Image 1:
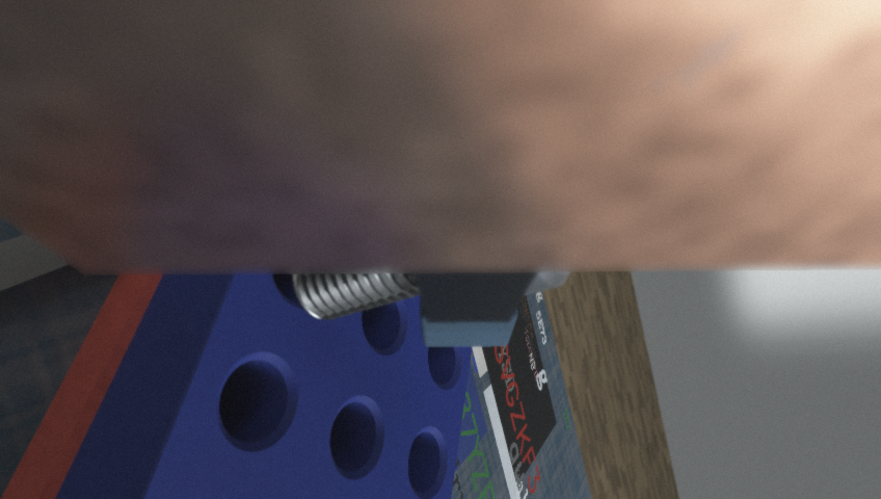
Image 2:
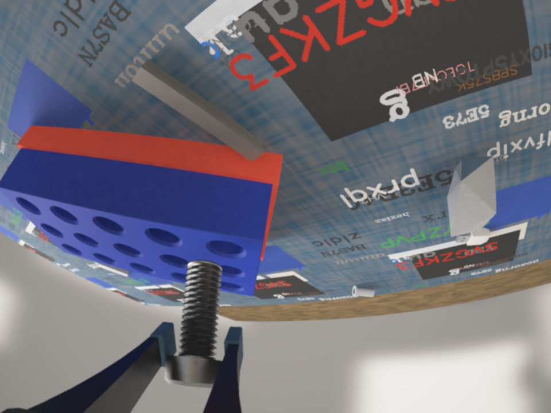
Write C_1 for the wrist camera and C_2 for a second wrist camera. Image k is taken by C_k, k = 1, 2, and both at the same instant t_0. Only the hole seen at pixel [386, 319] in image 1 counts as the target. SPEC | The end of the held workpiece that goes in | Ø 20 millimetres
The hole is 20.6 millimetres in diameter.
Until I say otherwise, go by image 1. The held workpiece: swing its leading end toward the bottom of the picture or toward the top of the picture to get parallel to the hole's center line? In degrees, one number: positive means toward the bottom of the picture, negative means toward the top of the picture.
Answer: -7

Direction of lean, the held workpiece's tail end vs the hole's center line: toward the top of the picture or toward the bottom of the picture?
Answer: up

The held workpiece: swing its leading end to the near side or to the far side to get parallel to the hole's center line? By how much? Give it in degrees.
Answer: far side, 2 degrees

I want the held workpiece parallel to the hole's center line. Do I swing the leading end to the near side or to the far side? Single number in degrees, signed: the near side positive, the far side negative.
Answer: -2

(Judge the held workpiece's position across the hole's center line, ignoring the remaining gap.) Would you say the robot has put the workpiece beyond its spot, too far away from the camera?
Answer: No

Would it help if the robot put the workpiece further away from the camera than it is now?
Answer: Yes
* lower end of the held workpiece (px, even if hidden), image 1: (319, 284)
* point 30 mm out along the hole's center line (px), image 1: (459, 312)
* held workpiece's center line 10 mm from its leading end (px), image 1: (346, 275)
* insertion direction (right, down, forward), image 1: [-0.83, 0.15, 0.54]
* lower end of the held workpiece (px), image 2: (205, 266)
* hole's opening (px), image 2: (228, 271)
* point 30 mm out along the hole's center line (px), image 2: (220, 312)
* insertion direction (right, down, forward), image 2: [0.12, -0.83, 0.54]
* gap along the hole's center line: 13 mm
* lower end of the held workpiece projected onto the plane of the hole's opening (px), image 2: (210, 244)
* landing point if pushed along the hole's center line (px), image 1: (285, 289)
